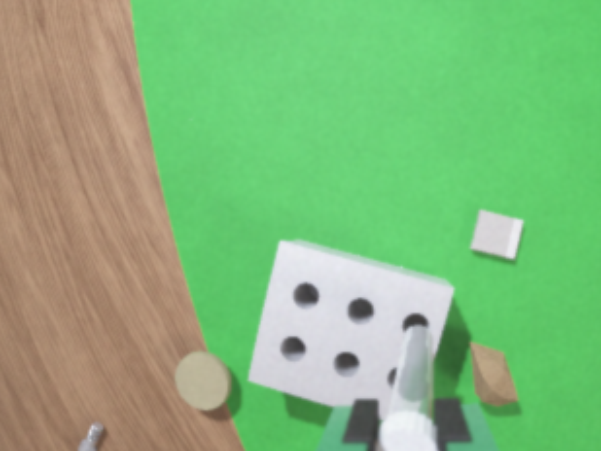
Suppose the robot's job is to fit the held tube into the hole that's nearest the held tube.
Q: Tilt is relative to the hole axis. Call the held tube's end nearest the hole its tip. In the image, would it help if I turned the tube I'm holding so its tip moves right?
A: No
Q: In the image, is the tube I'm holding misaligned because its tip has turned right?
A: Yes
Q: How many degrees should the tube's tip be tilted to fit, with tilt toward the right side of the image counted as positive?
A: -3°
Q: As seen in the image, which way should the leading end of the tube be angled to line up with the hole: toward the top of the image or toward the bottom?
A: bottom
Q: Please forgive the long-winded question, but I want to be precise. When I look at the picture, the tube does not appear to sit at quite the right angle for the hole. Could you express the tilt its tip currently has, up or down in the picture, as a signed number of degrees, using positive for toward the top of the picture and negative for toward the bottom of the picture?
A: +6°
